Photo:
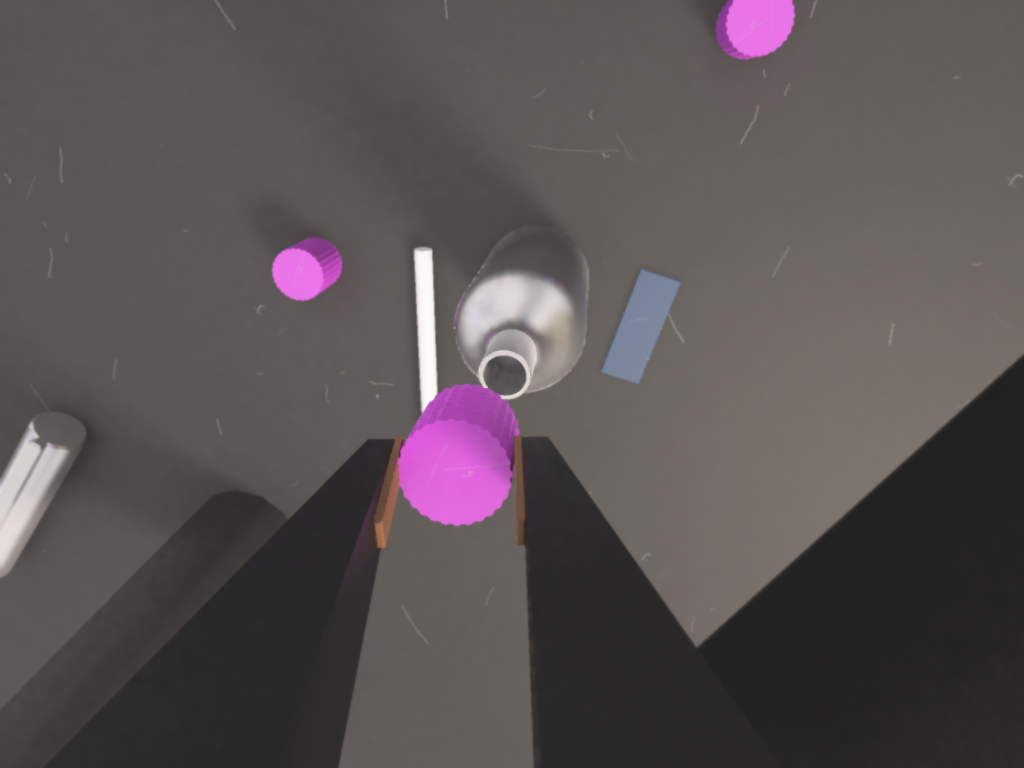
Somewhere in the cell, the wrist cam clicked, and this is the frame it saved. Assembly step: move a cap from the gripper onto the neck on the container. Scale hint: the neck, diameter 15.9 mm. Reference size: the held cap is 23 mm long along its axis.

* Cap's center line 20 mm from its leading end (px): (456,466)
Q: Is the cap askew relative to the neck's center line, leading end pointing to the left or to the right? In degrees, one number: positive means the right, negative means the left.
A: -1
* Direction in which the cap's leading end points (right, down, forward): [0.07, -0.29, 0.95]
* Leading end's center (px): (469,431)
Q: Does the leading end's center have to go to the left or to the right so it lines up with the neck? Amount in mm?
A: Right, 3.9 mm
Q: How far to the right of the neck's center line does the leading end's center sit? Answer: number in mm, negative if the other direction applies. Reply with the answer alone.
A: -3.9
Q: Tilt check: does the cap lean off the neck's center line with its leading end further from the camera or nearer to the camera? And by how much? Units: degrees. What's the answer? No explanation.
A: Further, 7 degrees
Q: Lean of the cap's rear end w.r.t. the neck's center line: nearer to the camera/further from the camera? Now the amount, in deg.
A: Nearer, 7 degrees
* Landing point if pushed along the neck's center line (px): (497,357)
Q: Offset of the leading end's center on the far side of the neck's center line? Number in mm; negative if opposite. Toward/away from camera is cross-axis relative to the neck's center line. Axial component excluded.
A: -4.7
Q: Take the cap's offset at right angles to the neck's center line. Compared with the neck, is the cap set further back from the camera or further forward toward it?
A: Further forward
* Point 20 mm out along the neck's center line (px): (495,404)
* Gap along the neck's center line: 47.4 mm
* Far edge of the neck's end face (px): (496,398)
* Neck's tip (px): (504,375)
